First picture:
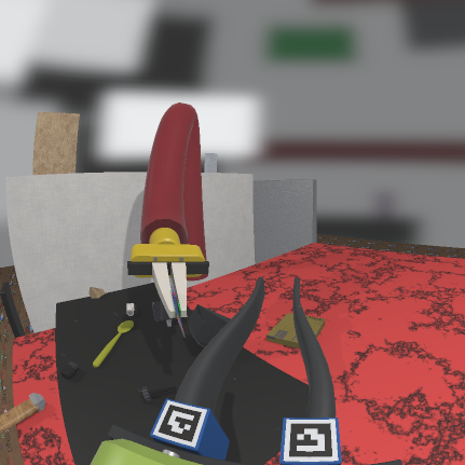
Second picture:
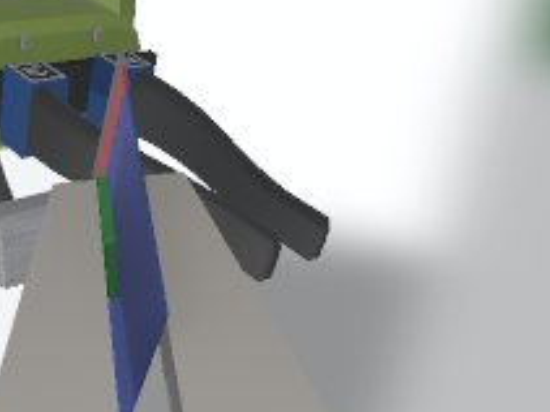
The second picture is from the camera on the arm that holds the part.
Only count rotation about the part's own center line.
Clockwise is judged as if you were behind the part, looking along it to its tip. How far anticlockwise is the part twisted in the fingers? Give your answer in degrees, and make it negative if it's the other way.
-13

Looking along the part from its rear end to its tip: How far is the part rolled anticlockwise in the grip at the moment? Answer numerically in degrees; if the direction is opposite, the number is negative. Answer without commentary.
-13

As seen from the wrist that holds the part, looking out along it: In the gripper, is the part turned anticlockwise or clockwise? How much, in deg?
13 degrees clockwise

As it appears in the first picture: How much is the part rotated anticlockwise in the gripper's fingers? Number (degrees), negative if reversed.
13
